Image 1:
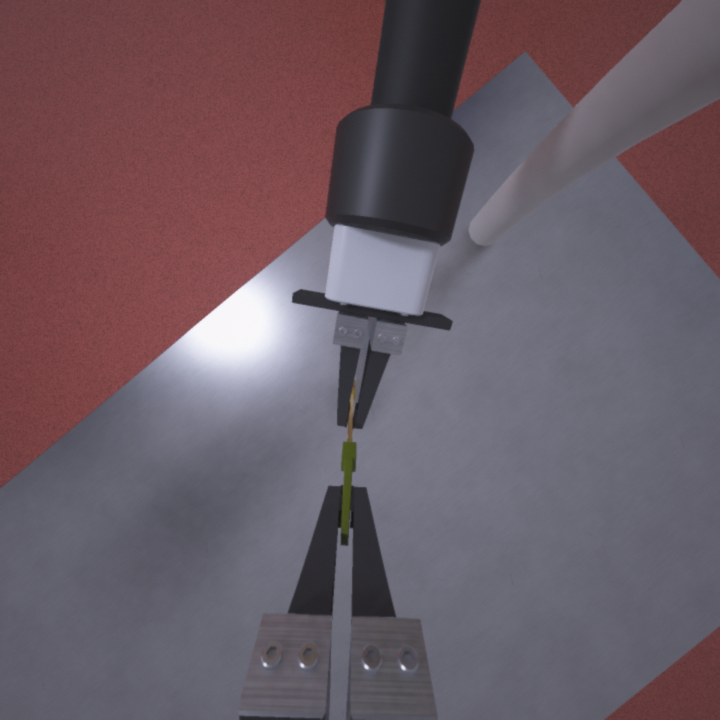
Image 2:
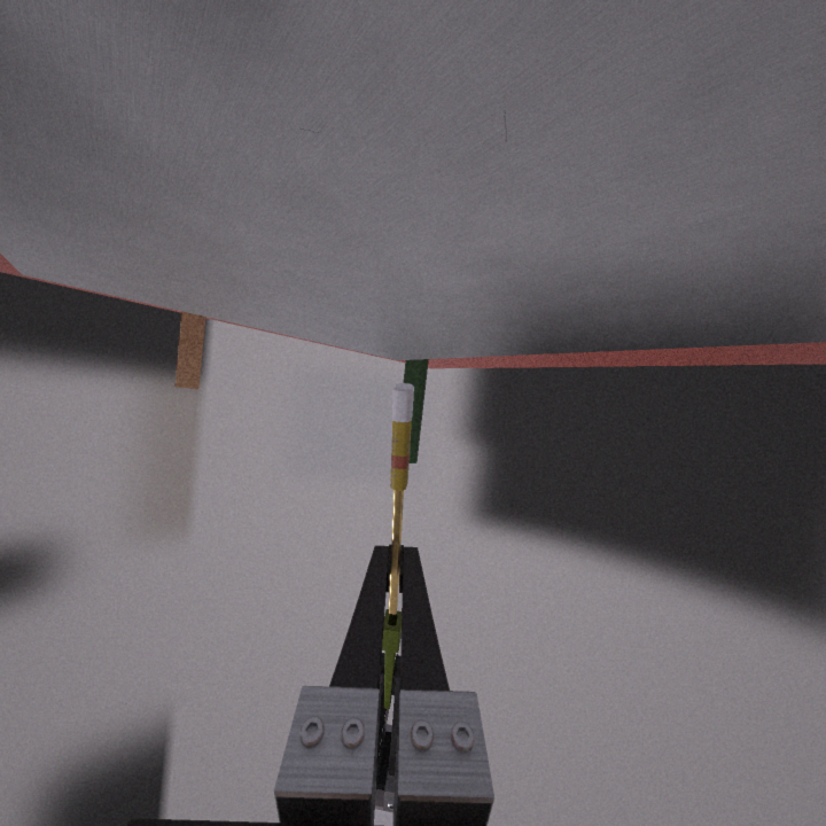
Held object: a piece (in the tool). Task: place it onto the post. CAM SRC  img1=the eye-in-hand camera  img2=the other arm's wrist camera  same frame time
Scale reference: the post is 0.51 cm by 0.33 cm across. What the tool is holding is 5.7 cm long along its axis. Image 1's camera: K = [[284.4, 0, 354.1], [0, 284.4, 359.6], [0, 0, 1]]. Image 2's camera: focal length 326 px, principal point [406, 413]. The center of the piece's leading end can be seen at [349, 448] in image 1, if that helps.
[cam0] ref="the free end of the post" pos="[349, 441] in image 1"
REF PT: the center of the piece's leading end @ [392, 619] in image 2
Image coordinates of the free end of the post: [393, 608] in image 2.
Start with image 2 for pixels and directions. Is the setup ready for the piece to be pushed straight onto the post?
Yes. It's lined up and straight, so guide it straight on.
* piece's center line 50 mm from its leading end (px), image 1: [345, 523]
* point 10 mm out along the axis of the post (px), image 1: [349, 452]
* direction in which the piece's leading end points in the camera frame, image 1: [0.02, -0.32, 0.95]
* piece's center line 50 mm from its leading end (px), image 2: [388, 692]
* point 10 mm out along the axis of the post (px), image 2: [392, 625]
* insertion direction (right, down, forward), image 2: [0.05, -0.94, -0.34]
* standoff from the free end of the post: 0.66 cm
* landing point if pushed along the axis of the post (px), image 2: [393, 608]
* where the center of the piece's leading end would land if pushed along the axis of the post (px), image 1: [349, 441]
